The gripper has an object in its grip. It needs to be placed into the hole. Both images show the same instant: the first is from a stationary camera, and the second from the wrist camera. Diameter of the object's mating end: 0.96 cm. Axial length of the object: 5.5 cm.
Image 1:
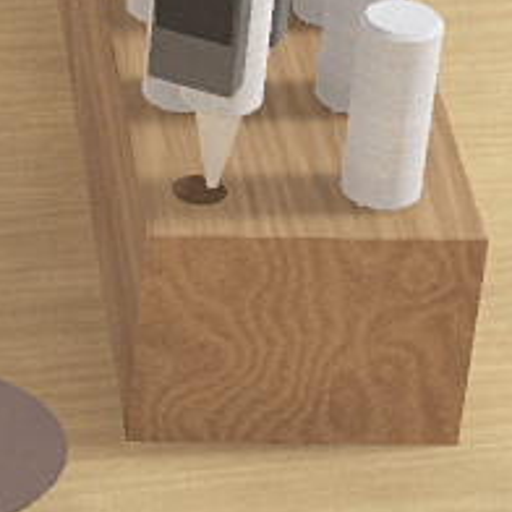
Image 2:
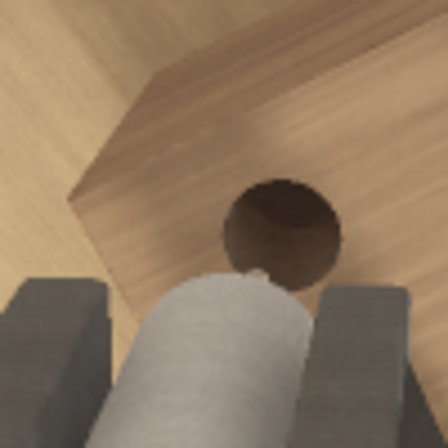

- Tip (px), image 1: (211, 185)
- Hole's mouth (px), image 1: (199, 190)
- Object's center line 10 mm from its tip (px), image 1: (216, 137)
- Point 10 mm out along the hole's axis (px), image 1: (204, 143)
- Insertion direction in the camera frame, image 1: [-0.03, 0.85, 0.52]
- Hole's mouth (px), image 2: (282, 236)
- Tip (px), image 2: (257, 280)
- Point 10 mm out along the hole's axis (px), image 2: (269, 276)
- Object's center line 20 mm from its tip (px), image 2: (228, 371)
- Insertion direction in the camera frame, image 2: [0.02, -0.22, 0.98]
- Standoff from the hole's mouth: 3.0 mm
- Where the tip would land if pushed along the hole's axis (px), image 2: (261, 268)
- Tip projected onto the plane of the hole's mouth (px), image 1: (210, 198)
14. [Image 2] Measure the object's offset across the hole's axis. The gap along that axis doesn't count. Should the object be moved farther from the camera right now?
No
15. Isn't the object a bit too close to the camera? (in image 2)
No
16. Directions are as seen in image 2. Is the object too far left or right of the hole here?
left
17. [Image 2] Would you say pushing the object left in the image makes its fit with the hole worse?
Yes
